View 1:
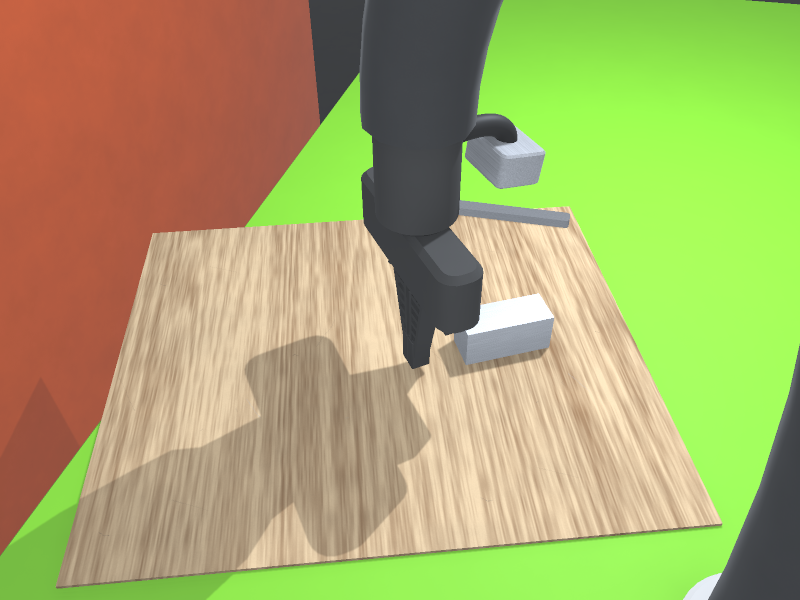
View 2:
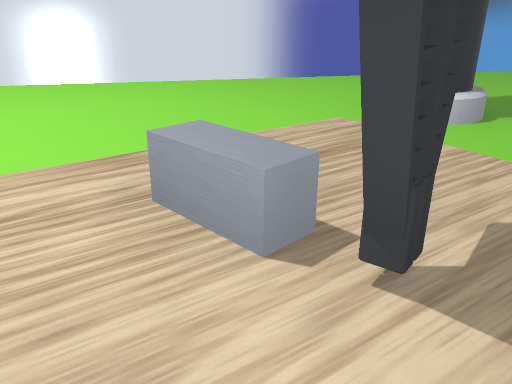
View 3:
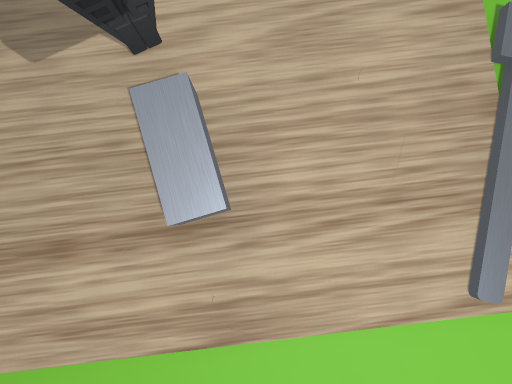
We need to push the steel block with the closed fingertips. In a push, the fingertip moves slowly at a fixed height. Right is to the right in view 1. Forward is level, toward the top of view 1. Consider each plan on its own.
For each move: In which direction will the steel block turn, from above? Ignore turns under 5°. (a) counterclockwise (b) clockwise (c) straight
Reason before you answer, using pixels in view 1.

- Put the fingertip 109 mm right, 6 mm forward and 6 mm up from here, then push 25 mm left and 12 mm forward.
Center of mass: (502, 328)
Path: (558, 346) to (523, 335)
Looking along the push, its line passes 1 mm right of the center of mass.
The fingertip meets that side 49° from head-on, so it slides along it, and the force ends up right of the center of mass.
That turns it counterclockwise.
Answer: a

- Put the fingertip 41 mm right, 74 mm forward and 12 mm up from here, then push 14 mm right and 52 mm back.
Center of mass: (502, 328)
Path: (463, 284) to (485, 327)
Looking along the push, its line passes 14 mm right of the center of mass.
Pushing on the right turns it counterclockwise.
Answer: a

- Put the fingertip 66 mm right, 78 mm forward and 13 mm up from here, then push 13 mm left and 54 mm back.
Center of mass: (502, 328)
Path: (493, 279) to (484, 324)
Looking along the push, its line passes 14 mm right of the center of mass.
Pushing on the right turns it counterclockwise.
Answer: a

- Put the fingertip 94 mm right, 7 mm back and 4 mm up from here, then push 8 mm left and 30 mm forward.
Center of mass: (502, 328)
Path: (540, 360) to (524, 332)
Looking along the push, its line passes 16 mm right of the center of mass.
Pushing on the right turns it counterclockwise.
Answer: a

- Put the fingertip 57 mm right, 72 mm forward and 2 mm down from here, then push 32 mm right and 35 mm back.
Center of mass: (502, 328)
Path: (482, 298) to (526, 327)
Looking along the push, its line passes 24 mm left of the center of mass.
Pushing on the left turns it clockwise.
Answer: b
